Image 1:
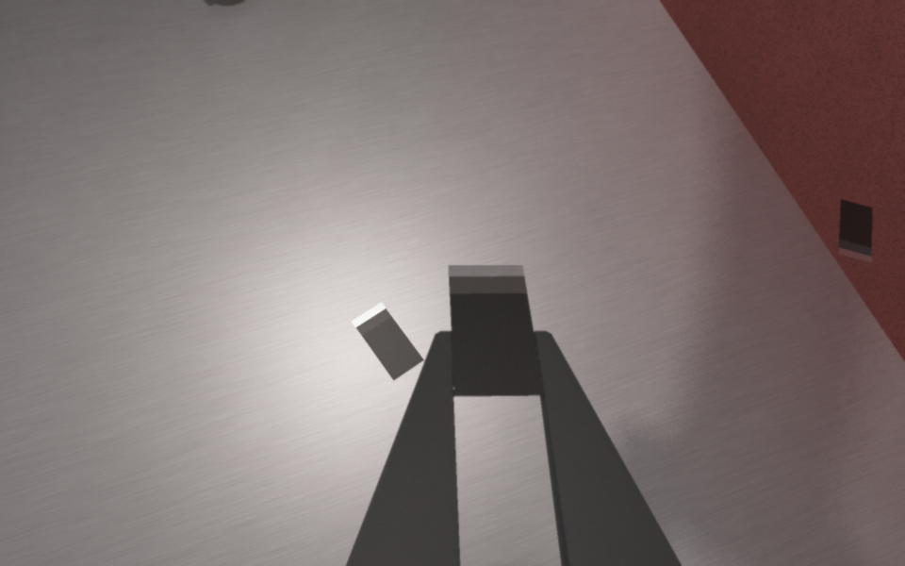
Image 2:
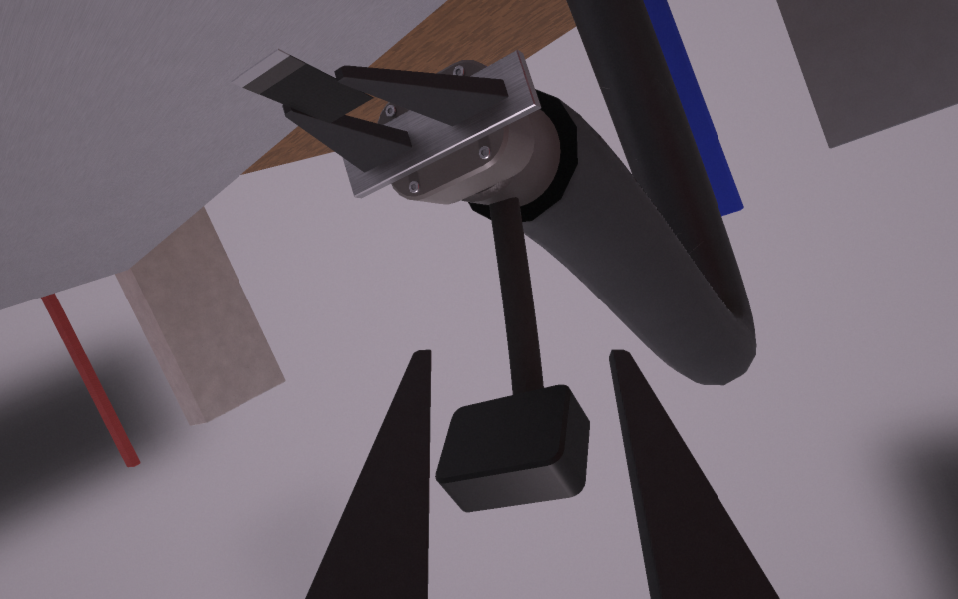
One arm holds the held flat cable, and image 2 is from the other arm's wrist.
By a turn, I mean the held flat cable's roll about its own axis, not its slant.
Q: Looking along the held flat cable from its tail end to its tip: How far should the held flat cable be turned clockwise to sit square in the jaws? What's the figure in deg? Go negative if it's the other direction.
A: 0
